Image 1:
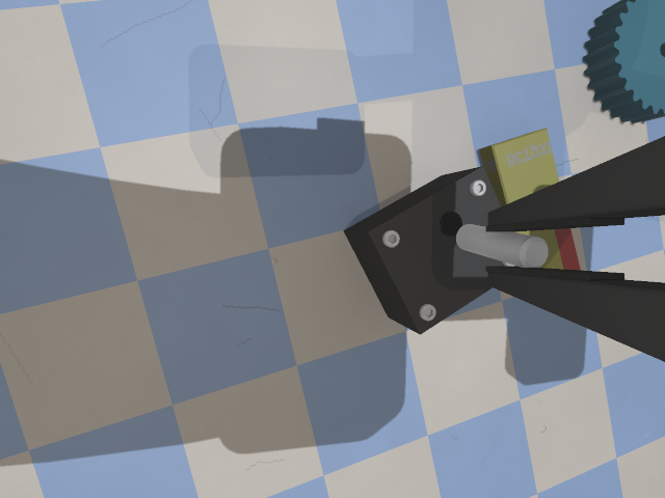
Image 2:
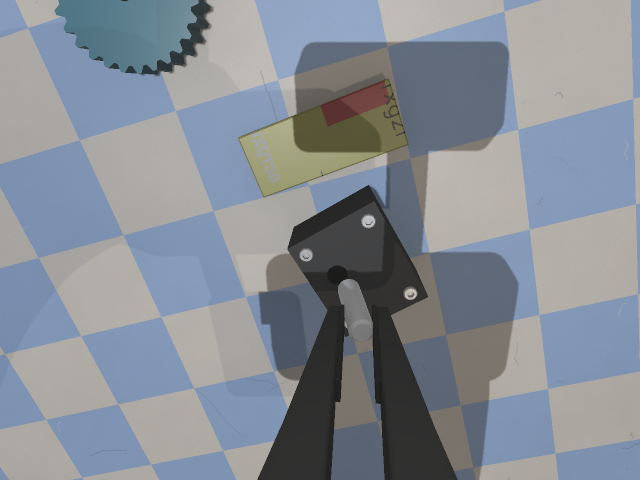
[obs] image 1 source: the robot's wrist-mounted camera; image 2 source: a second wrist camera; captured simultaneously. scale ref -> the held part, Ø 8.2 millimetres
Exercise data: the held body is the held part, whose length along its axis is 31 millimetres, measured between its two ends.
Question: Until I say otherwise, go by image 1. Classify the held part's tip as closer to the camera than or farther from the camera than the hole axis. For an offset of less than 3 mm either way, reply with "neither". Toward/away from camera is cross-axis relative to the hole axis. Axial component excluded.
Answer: neither

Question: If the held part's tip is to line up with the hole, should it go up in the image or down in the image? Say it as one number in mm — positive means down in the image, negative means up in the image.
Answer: -4

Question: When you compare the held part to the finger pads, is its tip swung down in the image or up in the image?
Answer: up

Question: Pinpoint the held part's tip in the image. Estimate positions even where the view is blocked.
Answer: (466, 236)

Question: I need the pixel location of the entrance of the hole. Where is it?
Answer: (451, 224)

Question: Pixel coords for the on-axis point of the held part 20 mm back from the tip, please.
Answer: (508, 247)

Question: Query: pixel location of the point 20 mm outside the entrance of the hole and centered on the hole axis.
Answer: (487, 223)

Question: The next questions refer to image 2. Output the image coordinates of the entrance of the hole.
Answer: (337, 275)

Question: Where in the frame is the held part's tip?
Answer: (348, 287)

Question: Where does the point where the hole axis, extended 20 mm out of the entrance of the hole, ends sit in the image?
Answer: (337, 299)

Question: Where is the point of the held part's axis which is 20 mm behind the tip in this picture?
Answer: (356, 314)

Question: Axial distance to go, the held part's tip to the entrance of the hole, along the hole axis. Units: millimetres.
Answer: 10 mm

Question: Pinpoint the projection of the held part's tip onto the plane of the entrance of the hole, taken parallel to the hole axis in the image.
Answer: (347, 276)

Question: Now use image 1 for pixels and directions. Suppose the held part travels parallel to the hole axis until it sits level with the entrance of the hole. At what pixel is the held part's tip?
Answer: (449, 236)
